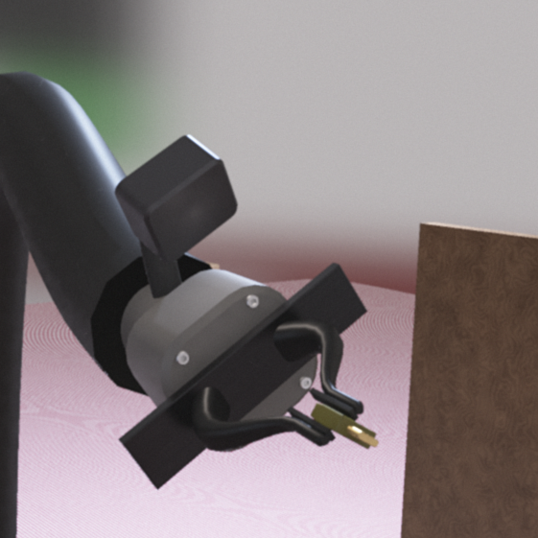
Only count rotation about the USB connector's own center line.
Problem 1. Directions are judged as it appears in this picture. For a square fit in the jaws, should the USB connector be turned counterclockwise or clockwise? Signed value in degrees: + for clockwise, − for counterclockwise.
25

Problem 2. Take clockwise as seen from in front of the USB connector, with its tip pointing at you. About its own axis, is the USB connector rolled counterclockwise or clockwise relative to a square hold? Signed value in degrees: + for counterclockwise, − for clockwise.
25

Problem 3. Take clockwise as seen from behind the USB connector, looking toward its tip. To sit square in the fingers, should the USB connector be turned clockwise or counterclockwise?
Counterclockwise
